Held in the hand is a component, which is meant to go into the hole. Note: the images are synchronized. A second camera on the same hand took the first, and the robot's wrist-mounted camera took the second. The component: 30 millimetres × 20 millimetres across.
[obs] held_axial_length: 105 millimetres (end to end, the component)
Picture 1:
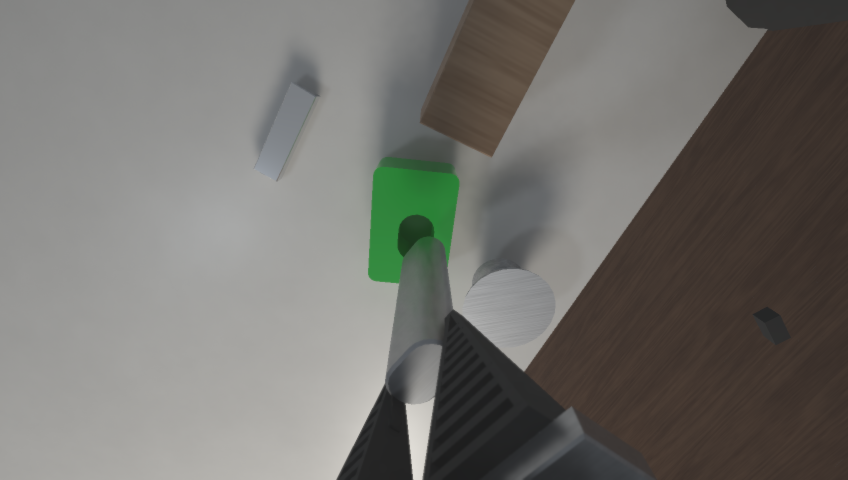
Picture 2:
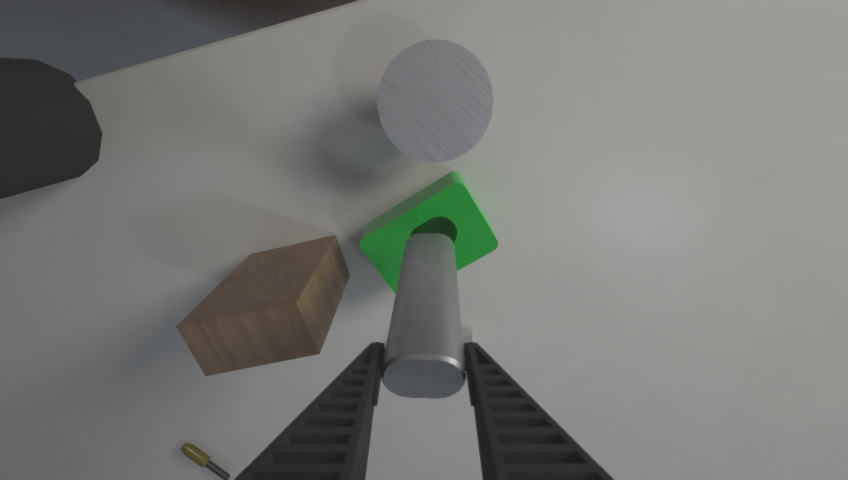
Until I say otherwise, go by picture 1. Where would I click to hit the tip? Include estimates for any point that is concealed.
(423, 257)

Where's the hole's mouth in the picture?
(415, 238)

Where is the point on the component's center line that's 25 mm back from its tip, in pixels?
(423, 275)

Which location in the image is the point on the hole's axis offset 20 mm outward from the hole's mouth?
(415, 250)

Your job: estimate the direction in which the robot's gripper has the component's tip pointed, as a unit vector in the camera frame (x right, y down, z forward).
[0.00, -0.34, 0.94]

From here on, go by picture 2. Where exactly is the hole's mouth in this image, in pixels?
(432, 237)

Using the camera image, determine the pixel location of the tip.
(429, 247)

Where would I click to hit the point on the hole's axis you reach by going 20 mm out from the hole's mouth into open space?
(433, 249)

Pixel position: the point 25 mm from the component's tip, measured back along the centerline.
(428, 267)

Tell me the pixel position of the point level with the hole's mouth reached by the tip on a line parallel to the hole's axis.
(428, 230)

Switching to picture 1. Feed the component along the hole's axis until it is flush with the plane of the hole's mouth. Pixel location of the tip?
(423, 239)

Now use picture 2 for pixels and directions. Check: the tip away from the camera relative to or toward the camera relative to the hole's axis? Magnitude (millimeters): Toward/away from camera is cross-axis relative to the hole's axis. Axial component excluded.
5 mm toward

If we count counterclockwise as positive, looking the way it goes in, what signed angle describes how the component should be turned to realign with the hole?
32°

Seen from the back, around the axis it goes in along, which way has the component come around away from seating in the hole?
Clockwise

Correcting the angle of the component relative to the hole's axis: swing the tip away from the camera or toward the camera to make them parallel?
Away
